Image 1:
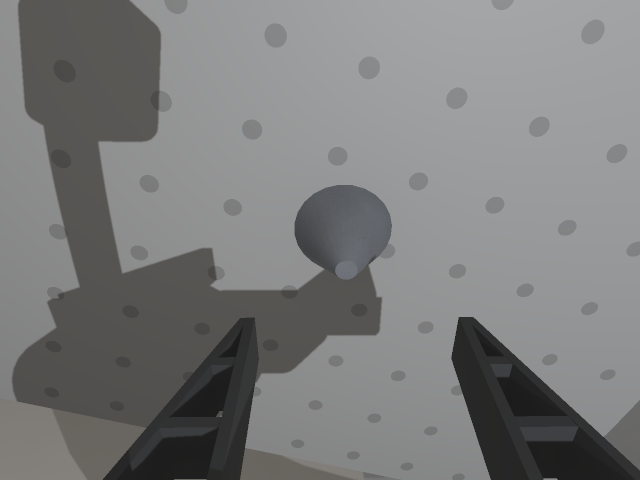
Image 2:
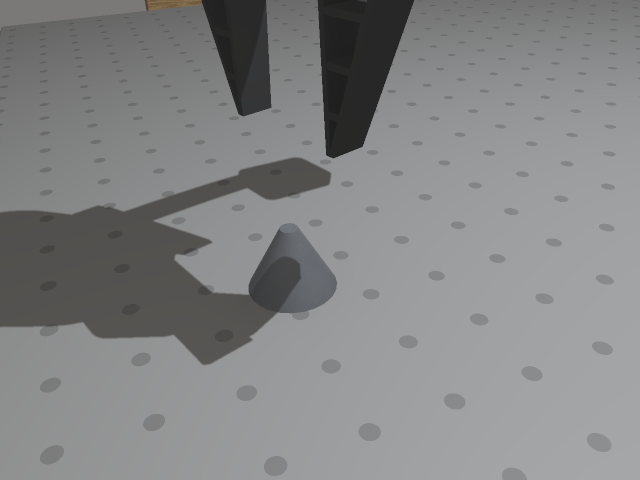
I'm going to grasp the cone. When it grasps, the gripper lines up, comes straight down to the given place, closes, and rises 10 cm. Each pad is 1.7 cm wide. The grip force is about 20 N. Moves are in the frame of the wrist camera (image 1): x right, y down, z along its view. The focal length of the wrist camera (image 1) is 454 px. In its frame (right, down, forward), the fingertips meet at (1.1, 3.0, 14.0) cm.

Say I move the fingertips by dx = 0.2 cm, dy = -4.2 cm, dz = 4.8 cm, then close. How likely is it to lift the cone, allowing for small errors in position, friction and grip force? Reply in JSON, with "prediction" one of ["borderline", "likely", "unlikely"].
{"prediction": "unlikely"}

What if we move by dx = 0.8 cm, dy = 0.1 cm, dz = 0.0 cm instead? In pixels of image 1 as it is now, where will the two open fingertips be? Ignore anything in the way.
(281, 343) and (479, 342)

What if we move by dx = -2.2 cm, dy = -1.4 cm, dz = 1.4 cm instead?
(196, 287) and (376, 286)
